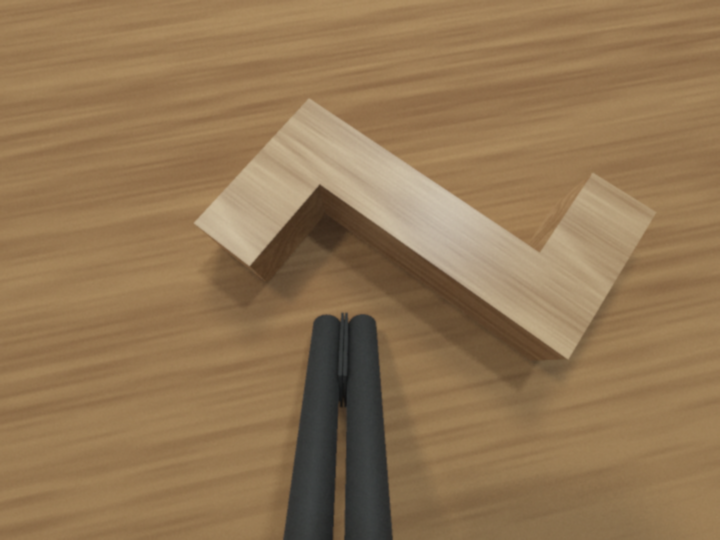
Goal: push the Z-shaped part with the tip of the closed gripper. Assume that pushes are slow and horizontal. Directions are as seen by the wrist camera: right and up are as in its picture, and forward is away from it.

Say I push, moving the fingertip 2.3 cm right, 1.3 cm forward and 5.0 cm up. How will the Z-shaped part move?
It slides, and turns clockwise by about 25° (seen from above).
